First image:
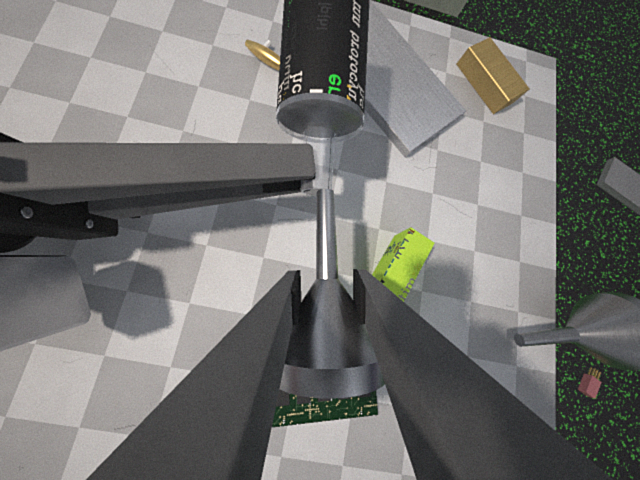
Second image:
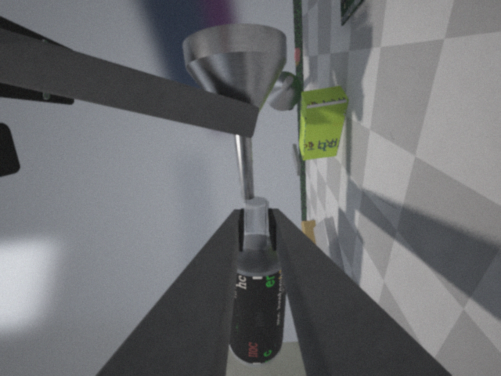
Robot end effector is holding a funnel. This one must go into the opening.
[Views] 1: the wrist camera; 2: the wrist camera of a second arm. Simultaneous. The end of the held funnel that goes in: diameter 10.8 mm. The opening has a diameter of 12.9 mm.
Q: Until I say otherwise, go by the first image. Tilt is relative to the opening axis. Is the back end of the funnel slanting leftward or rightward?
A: It slants rightward.
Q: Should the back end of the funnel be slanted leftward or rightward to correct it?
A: It should be slanted leftward.
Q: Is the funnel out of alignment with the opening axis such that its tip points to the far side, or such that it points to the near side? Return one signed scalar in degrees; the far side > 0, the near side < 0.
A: 4
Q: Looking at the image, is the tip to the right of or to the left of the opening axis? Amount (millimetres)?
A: 4.6 mm right
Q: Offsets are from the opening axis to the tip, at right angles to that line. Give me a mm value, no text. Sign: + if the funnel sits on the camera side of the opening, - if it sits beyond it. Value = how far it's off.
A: 5.0
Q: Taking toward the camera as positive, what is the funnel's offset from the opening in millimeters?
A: 5.0 mm
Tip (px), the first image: (325, 191)
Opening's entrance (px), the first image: (316, 192)
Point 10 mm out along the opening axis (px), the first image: (314, 211)
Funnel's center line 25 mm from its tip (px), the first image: (326, 241)
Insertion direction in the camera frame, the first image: [0.06, -1.00, 0.07]
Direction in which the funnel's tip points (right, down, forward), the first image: [-0.02, -0.99, 0.13]
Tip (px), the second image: (247, 197)
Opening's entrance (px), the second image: (256, 201)
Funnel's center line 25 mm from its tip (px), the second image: (244, 158)
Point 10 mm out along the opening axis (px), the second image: (256, 186)
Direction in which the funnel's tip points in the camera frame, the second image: [0.07, 0.95, 0.30]
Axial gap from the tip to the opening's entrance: 0.6 mm
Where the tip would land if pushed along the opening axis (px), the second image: (247, 198)
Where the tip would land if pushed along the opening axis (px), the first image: (325, 190)
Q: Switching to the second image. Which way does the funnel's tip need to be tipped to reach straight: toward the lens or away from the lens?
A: Away from the lens, by 4°.
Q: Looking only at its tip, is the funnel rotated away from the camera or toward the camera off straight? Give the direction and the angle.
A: Toward the camera, 4°
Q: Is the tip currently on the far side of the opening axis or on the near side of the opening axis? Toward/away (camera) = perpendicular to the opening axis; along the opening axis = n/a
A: Far side
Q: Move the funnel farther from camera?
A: No
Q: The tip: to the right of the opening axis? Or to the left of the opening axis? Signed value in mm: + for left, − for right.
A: 5.3
